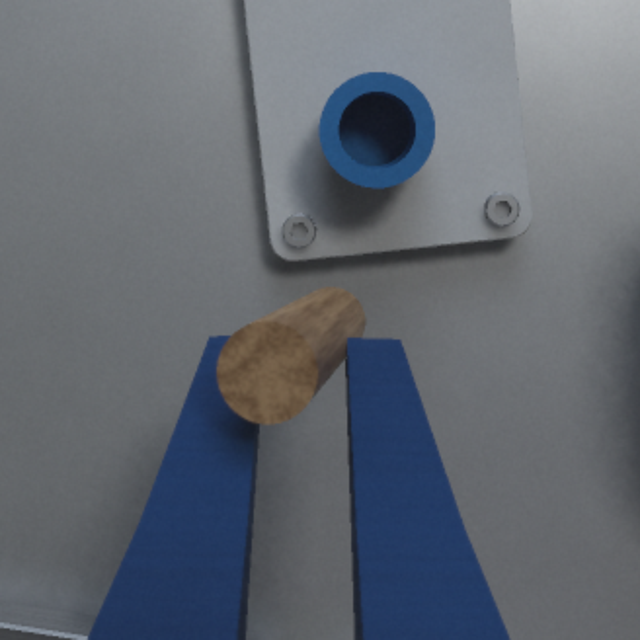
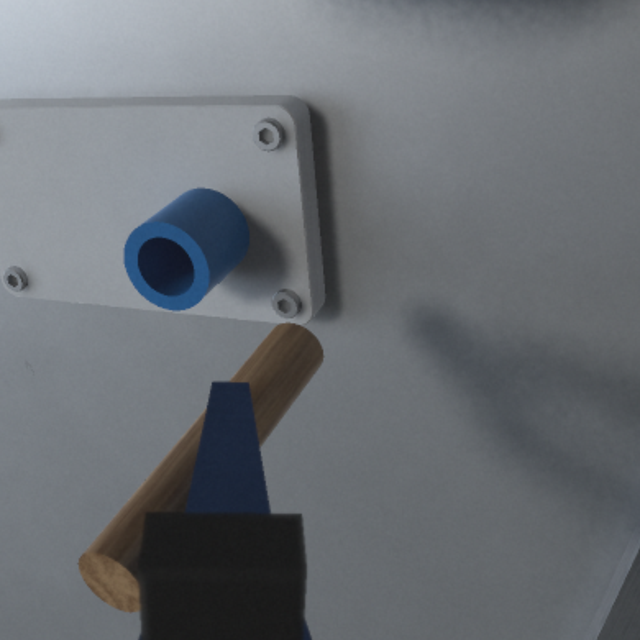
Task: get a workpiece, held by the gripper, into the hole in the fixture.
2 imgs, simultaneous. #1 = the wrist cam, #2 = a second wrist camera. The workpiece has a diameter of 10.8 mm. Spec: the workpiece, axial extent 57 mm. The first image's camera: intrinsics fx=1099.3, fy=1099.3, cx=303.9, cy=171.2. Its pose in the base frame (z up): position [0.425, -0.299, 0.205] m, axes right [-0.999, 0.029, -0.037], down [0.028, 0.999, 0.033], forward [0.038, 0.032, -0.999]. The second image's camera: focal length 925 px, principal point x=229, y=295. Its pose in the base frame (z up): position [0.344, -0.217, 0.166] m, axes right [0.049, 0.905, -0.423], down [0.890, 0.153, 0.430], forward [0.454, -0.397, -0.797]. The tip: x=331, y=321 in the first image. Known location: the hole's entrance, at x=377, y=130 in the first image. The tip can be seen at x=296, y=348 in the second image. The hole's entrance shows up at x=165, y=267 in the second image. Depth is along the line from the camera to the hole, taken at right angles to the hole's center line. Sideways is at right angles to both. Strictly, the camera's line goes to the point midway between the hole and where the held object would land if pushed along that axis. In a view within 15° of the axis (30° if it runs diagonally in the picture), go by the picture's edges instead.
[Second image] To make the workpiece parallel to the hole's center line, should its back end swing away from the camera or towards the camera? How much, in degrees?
Towards, 7°
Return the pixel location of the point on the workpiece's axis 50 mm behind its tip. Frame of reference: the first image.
x=278, y=363
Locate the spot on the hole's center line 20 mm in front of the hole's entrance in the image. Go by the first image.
x=381, y=129
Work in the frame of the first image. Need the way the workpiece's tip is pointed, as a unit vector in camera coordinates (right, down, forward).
[0.14, 0.04, 0.99]
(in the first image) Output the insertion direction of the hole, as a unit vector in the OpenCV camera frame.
[0.04, -0.03, 1.00]
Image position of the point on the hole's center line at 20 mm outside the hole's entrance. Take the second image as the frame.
x=111, y=313
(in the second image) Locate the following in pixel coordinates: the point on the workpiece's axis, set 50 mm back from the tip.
x=141, y=544
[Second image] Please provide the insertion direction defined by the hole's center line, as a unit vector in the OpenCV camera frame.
[0.42, -0.43, 0.80]
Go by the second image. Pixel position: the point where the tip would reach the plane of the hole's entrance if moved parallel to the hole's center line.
x=310, y=329
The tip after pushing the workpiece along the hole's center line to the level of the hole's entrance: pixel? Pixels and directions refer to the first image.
x=331, y=313
